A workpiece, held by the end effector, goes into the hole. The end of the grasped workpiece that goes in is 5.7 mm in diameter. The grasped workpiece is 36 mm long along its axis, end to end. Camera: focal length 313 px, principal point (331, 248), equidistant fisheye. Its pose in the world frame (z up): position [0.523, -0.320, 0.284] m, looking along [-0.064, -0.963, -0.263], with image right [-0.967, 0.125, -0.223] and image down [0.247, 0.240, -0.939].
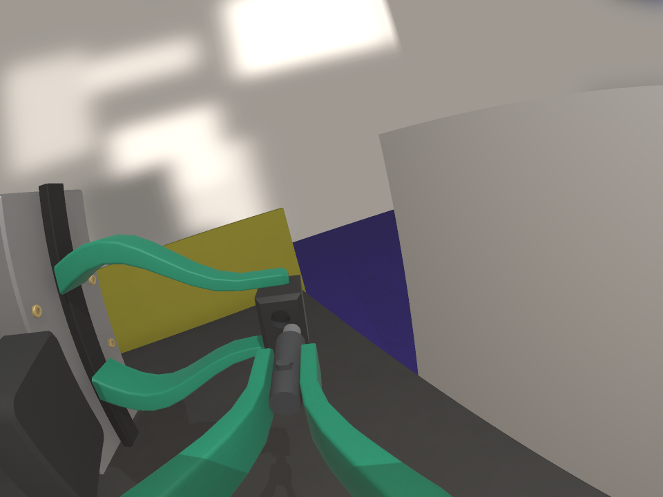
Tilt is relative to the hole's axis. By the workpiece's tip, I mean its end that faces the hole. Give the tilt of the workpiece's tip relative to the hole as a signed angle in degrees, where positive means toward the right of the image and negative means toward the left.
+2°

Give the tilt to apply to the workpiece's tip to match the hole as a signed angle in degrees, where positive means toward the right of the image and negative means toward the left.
-2°

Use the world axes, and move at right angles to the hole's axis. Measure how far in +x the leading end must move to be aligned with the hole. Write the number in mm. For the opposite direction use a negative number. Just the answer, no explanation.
2.6

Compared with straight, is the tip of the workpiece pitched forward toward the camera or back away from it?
The tip is pitched forward toward the camera.

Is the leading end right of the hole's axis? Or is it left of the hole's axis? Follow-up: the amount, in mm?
Right, 3.9 mm

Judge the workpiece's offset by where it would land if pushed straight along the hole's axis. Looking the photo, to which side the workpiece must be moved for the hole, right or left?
Left

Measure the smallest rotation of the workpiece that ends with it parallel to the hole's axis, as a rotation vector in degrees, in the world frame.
[2, 0, 3]

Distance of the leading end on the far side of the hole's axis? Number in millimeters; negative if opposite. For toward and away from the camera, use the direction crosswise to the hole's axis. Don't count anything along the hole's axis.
3.6

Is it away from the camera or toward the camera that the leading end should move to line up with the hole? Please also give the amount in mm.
Toward, 3.6 mm

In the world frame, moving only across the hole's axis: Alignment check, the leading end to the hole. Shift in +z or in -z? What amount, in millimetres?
+z, 4.6 mm

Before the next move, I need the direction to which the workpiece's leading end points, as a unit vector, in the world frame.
[-0.05, -1.00, -0.02]

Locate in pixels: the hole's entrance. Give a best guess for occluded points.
(280, 319)

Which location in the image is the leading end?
(292, 331)

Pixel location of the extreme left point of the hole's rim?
(270, 318)

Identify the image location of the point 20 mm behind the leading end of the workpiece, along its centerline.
(288, 366)

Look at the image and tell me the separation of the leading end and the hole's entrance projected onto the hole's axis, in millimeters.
0.9 mm

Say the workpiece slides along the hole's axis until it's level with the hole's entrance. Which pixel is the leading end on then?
(292, 329)

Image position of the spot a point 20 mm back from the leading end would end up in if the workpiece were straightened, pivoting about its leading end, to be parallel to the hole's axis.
(291, 363)
